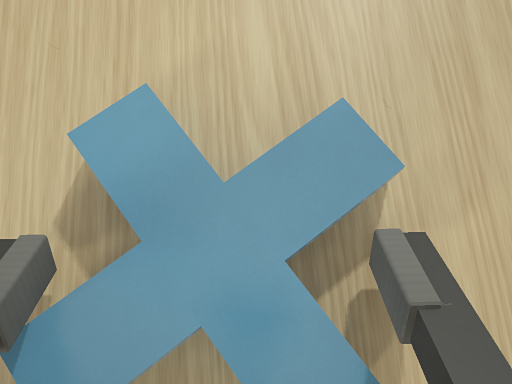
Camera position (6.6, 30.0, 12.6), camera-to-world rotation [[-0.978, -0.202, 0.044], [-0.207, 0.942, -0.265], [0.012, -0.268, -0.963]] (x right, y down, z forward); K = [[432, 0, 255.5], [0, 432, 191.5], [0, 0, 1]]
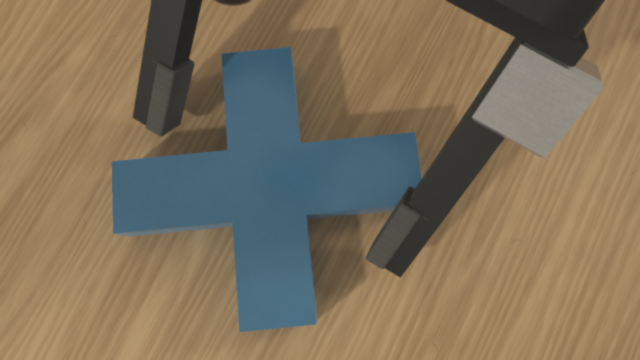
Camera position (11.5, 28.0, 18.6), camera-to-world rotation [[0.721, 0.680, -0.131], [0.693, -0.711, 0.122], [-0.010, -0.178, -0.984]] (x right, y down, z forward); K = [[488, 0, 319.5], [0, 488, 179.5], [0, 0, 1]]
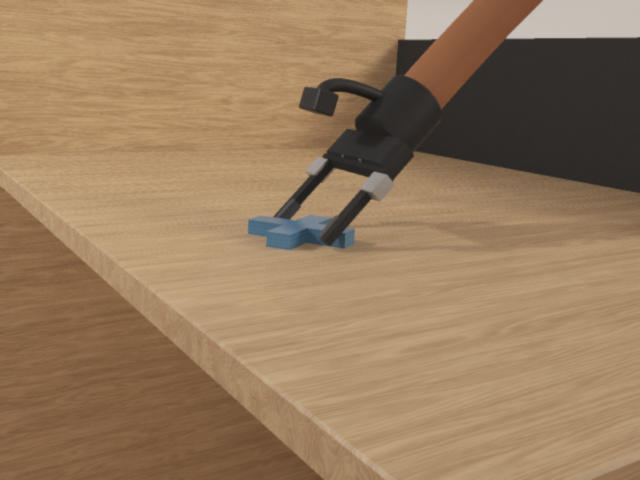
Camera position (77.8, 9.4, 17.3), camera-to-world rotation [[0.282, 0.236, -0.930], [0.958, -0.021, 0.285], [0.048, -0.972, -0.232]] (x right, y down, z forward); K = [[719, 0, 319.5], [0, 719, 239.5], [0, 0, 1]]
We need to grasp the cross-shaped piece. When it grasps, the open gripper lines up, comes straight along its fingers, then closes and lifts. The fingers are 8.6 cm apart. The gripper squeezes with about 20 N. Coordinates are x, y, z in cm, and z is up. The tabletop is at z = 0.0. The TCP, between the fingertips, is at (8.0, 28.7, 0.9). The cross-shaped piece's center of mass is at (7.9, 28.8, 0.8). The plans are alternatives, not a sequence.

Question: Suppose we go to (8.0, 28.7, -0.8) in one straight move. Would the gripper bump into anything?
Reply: Yes.

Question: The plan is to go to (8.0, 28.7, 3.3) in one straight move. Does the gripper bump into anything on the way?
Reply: No.

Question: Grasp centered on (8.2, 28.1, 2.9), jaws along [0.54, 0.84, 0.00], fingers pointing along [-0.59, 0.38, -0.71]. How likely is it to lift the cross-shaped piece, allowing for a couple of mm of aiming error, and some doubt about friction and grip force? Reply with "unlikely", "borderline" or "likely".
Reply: unlikely

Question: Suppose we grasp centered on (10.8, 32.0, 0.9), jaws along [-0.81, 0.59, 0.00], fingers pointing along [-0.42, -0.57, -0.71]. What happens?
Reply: It's held firmly, and lifts cleanly.

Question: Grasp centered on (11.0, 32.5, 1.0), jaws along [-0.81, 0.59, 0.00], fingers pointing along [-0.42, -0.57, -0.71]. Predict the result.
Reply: It's held firmly, and lifts cleanly.

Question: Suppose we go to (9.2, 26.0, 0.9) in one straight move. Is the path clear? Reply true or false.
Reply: false

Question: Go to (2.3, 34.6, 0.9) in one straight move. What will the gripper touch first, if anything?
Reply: The cross-shaped piece
